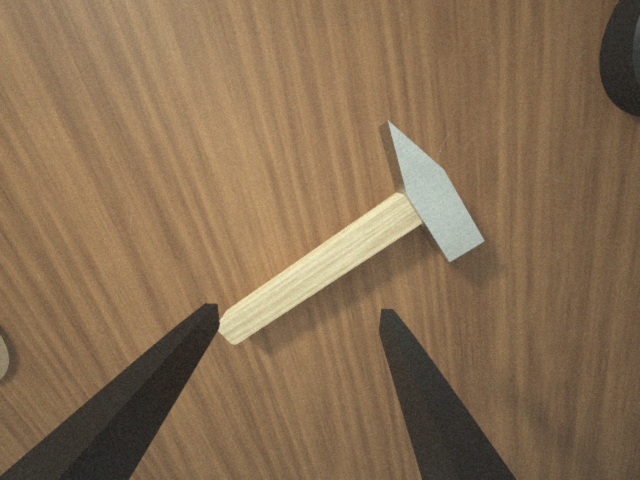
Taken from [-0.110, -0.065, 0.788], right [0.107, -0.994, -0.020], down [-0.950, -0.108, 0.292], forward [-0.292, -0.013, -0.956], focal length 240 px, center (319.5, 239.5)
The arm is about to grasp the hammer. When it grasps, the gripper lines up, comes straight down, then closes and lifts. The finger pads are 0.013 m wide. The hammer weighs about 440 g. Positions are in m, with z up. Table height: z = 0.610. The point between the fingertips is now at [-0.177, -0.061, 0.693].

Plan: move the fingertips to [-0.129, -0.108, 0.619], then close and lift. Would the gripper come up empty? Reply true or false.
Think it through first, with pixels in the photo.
Open fingertips: [329, 199] and [435, 202]
Their height above the table: 0.009 m
Way in: a finger hits the hammer at [444, 214].
Answer: true

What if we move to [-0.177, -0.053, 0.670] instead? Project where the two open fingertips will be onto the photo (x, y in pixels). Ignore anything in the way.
[222, 288] and [356, 292]
